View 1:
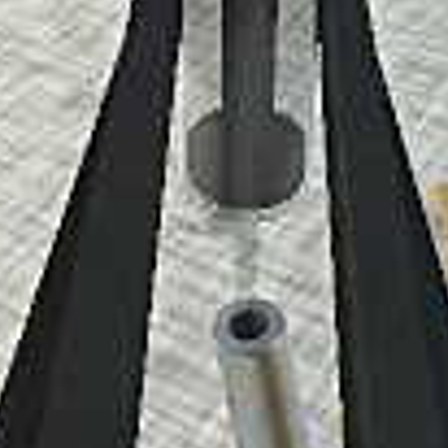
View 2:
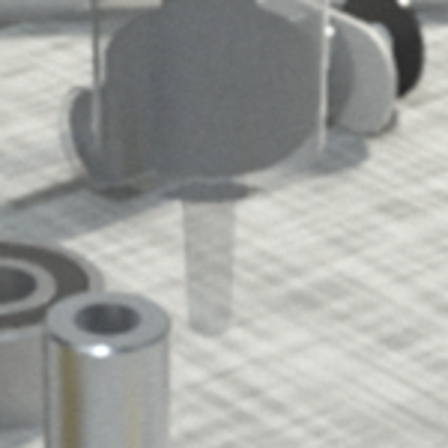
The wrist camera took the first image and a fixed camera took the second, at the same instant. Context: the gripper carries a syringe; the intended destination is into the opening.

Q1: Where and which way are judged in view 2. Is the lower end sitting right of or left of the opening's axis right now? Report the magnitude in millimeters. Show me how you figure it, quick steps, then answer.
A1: Lower end at (209, 323), opening at (107, 319)
Gap along the axis ≈ 0.5 mm
Pushed straight in, it lands at (209, 328)
Its miss has a component of 102.6 px right
Scale that way ≈ 11.31 px/mm
Offset = 102.6 / 11.31 = 9.1 mm
Answer: right, 9.1 mm
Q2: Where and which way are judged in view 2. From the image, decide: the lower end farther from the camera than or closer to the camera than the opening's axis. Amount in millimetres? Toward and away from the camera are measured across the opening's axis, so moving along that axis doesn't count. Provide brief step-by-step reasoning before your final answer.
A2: View 2: lower end at (209, 323), opening at (107, 319)
View 1: lower end at (243, 279), opening at (248, 324)
Let g be the gap along the axis, d the offset away from view 2's camera, and s the offset to the right in view 2
s ≈ 9.1 mm
In view 2 it looks -0.4 mm out along the axis: 0.88 g + 0.47 d - 0.01 s = -0.4
In view 1 it looks 0.8 mm across the axis (right is positive): -1.0 d - 0.07 s = 0.8
Solving: g = 0.4 mm, d = -1.4 mm
Answer: closer, 1.4 mm
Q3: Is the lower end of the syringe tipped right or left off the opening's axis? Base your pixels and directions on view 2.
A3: right
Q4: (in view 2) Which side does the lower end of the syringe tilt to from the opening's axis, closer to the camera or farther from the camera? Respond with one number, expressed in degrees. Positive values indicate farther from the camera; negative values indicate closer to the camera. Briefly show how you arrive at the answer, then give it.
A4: If it were straight, the syringe would be seen about 62° from end-on
It's seen about 52° from end-on
Its back end leans 62 - 52 = 10° closer to the camera, so its lower end points farther from the camera
Answer: +10
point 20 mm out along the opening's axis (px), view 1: (226, 224)
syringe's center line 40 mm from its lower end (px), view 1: (248, 66)
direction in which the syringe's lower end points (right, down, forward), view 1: [-0.01, 0.86, 0.51]
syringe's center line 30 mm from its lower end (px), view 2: (209, 27)
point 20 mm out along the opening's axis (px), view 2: (108, 109)
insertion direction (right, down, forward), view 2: [0.00, 0.83, 0.56]
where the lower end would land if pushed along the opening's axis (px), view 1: (244, 281)
